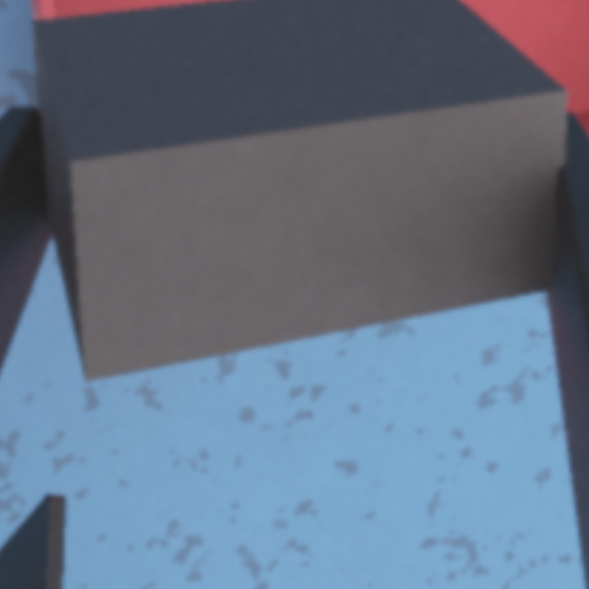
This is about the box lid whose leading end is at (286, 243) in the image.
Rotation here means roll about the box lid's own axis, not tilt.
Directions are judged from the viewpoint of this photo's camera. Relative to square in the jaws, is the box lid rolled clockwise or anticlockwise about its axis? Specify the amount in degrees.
20 deg anticlockwise
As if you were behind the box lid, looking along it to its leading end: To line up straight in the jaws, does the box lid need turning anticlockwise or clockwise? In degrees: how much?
20 deg clockwise
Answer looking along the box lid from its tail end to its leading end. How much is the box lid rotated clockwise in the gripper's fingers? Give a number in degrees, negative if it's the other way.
-20
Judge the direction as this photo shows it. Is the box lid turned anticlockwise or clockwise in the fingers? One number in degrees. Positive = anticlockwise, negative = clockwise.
20
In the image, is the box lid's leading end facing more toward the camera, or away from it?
Away
